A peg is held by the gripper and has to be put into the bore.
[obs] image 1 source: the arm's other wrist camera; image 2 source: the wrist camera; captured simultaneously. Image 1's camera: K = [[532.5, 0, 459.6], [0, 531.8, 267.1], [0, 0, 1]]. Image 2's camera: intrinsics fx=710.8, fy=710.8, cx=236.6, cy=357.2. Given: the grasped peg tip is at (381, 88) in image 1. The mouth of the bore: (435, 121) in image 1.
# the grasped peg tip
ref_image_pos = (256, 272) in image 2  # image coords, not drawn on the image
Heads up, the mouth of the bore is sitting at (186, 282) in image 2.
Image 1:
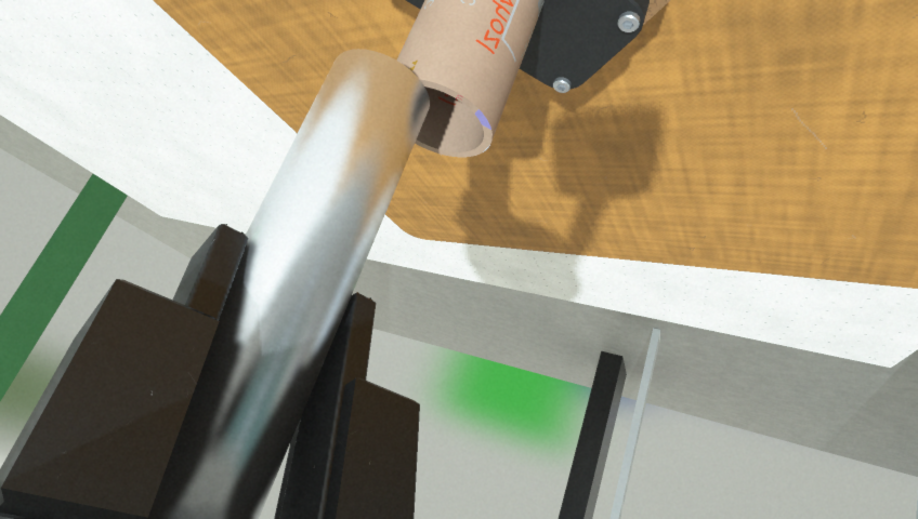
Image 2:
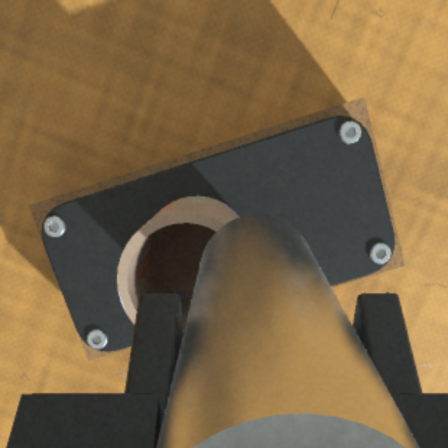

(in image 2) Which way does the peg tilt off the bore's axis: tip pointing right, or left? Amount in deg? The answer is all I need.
0.1° left
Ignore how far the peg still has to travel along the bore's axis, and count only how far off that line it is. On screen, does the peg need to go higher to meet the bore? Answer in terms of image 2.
No
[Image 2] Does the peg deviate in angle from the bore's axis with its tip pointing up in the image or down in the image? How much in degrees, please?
2.1° up
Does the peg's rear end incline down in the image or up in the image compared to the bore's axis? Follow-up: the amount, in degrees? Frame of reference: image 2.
2.1° down
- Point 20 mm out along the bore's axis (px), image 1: (408, 185)
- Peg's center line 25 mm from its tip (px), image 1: (343, 171)
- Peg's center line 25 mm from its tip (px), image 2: (260, 299)
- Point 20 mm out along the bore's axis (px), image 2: (179, 301)
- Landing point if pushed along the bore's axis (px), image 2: (256, 271)
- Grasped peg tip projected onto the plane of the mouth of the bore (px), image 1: (382, 86)
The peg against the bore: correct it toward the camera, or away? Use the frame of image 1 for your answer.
away
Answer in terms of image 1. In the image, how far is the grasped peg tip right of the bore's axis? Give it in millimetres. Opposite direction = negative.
-15.7
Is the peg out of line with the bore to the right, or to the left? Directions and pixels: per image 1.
left
